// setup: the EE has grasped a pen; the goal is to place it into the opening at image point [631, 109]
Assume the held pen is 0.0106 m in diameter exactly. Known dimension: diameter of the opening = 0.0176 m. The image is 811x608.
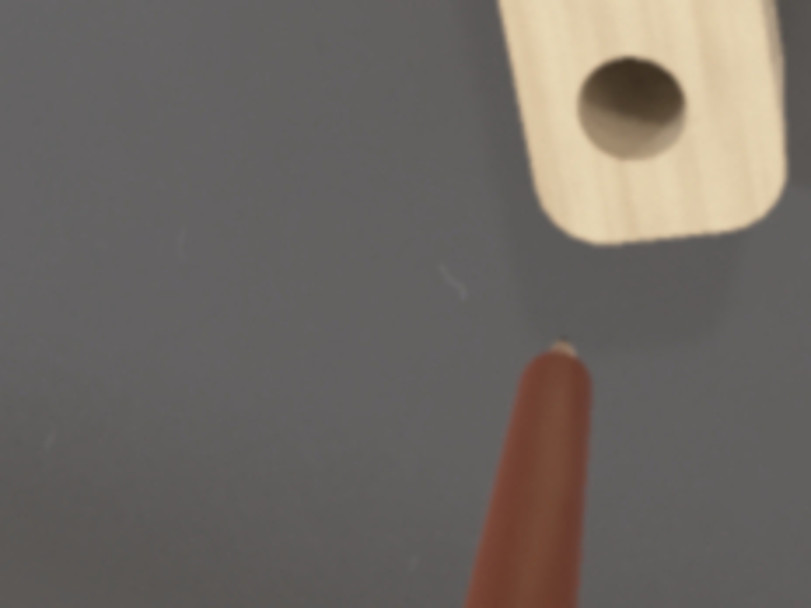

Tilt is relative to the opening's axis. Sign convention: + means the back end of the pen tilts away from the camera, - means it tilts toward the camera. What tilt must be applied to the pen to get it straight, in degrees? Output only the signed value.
+16
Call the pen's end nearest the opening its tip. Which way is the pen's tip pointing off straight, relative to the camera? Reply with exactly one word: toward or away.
away
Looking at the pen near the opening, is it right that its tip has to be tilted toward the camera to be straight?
Yes
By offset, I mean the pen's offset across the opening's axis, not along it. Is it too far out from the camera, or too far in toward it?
Too far out from the camera, 39 mm.
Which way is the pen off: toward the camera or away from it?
Away from the camera, 39 mm.
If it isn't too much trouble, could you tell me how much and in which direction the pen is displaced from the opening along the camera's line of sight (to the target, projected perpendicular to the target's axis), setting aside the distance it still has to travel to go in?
39 mm away from the camera
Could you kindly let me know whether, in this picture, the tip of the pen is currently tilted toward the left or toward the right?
The tip is tilted toward the left.
